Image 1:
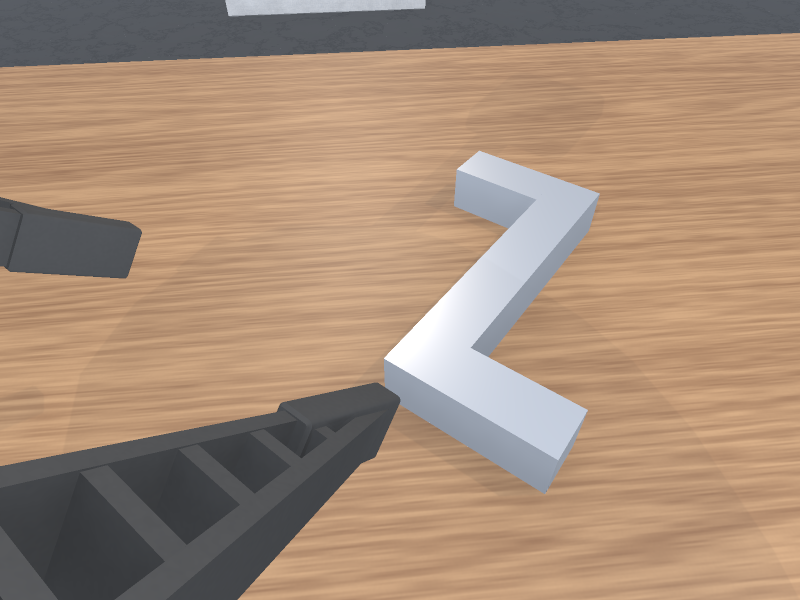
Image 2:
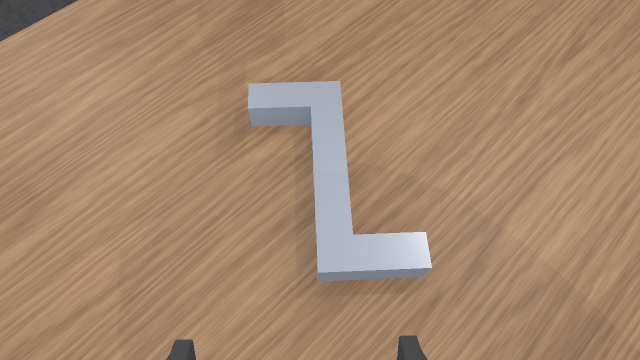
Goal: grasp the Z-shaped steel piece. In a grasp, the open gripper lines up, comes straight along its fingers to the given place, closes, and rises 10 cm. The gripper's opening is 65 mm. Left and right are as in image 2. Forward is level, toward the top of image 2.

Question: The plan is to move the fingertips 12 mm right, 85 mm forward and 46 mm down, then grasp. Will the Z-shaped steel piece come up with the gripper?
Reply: Yes
